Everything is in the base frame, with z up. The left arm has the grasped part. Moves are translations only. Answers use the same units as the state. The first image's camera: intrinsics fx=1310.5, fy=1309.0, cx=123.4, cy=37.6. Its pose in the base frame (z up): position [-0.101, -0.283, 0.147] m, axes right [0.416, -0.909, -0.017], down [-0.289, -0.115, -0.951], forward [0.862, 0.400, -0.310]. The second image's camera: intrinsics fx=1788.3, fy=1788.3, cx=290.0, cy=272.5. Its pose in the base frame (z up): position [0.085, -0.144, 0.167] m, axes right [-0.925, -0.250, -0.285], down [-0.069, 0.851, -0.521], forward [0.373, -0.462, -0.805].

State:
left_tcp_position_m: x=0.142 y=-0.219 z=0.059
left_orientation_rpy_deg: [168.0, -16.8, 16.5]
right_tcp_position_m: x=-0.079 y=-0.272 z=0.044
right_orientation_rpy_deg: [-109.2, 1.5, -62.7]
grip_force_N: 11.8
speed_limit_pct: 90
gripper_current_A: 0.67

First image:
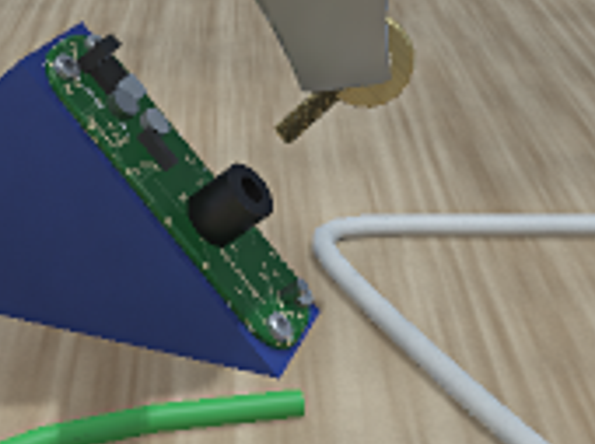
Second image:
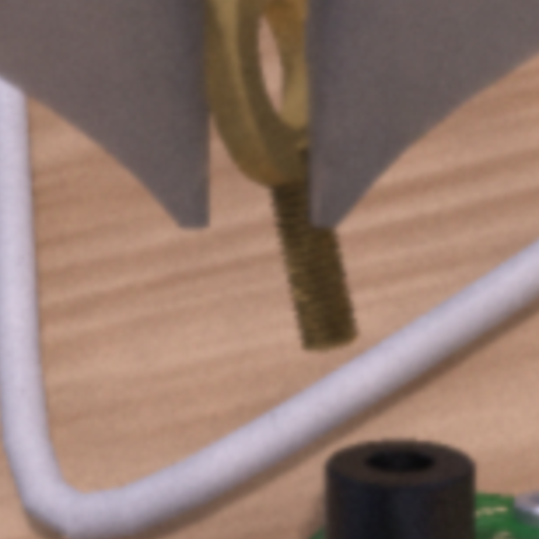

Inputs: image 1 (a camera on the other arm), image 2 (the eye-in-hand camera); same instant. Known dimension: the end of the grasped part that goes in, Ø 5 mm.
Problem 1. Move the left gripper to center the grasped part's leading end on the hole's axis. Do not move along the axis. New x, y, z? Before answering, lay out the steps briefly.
Now at x=0.142 y=-0.219 z=0.059
Move by x=-0.004 y=-0.003 z=-0.003
x: 0.142 - 0.004 = 0.138
y: -0.219 - 0.003 = -0.222
z: 0.059 - 0.003 = 0.056
Answer: x=0.138 y=-0.222 z=0.056
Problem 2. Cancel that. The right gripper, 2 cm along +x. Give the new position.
x=-0.059 y=-0.272 z=0.044
